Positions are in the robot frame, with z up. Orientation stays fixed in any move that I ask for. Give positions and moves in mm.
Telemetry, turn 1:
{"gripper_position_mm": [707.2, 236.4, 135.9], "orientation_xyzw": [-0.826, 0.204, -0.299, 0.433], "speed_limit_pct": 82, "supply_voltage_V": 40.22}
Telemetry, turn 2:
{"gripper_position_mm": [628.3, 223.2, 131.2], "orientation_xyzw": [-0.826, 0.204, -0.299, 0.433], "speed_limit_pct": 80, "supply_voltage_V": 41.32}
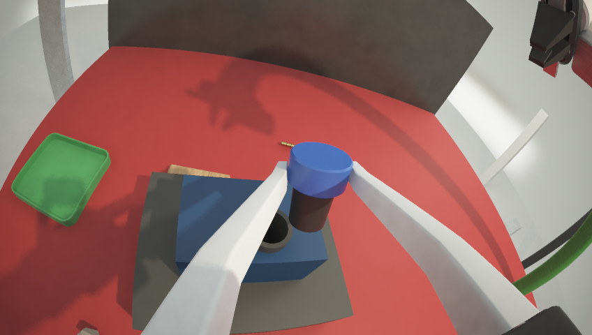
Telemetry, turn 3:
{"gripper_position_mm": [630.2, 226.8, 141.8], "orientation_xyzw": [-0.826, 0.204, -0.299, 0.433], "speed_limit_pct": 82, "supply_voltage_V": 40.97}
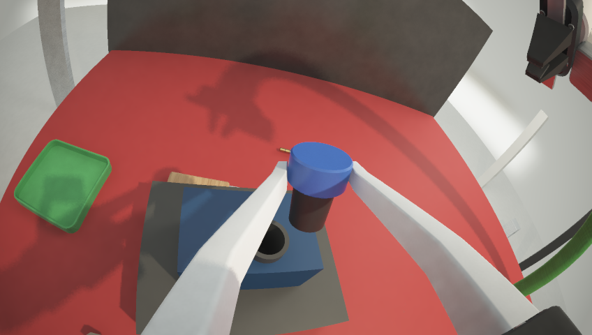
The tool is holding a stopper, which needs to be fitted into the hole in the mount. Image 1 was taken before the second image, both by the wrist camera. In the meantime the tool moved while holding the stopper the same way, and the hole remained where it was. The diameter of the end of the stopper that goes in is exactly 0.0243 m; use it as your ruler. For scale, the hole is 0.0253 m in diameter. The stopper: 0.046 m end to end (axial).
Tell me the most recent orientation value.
[-0.826, 0.204, -0.299, 0.433]

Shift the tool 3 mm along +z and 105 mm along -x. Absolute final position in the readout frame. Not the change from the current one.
[525.2, 226.8, 144.8]

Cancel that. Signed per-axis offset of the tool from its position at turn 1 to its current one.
[-77.0, -9.6, 5.9]

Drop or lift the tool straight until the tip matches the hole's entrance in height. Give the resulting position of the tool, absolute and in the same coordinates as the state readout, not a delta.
[630.2, 226.8, 111.0]
